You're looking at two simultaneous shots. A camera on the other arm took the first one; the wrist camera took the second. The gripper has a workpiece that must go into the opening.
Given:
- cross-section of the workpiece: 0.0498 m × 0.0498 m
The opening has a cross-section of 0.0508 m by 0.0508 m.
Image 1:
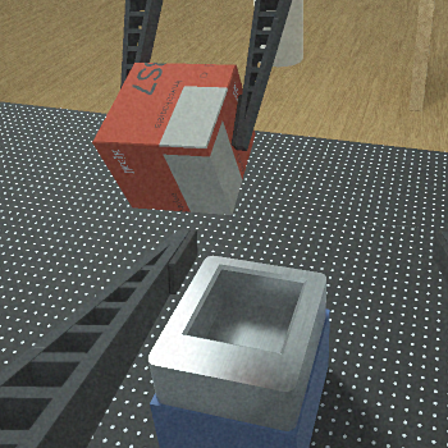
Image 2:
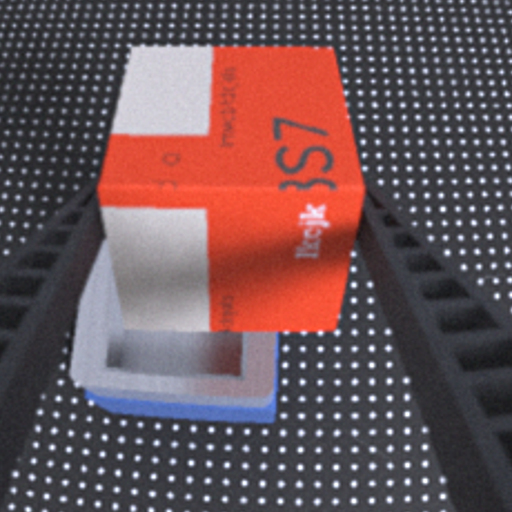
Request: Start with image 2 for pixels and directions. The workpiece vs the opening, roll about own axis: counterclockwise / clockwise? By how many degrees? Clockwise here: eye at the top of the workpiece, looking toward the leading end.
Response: 3 degrees counterclockwise

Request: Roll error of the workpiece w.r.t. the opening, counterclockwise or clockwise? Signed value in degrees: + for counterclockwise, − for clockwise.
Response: 3

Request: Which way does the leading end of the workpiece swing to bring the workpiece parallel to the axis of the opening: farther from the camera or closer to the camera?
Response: Farther

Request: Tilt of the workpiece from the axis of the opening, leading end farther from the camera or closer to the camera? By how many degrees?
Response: 18 degrees closer

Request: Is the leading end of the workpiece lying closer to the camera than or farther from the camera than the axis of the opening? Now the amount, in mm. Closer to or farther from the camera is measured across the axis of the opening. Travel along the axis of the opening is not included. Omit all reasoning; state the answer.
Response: 14.9 mm closer

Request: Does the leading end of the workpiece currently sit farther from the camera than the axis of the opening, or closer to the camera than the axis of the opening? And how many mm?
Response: 14.9 mm closer

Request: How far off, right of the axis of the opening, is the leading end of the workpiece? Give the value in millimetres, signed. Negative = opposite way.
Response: 20.6

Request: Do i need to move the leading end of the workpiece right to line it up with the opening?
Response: No

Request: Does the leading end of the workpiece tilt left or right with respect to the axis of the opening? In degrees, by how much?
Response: 9 degrees left

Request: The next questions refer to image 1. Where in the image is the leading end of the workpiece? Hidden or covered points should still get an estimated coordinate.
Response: [196, 170]

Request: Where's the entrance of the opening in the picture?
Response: [248, 304]

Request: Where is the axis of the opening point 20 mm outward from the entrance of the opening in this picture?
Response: [246, 277]

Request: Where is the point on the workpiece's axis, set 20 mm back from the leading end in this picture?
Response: [185, 144]

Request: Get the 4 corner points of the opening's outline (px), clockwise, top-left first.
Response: [221, 266], [303, 280], [280, 350], [186, 332]

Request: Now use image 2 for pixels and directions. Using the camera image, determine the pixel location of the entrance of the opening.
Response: [177, 306]

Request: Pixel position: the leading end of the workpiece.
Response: [230, 254]

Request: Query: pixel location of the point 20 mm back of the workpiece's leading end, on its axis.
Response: [231, 201]

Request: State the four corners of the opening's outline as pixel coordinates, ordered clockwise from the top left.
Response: [119, 242], [246, 247], [240, 375], [104, 365]

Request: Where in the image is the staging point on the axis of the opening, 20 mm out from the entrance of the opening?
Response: [170, 291]

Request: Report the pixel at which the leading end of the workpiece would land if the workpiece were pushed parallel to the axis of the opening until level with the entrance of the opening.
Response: [240, 326]

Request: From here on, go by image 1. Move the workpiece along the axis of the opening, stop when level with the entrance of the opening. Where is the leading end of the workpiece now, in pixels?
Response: [211, 288]
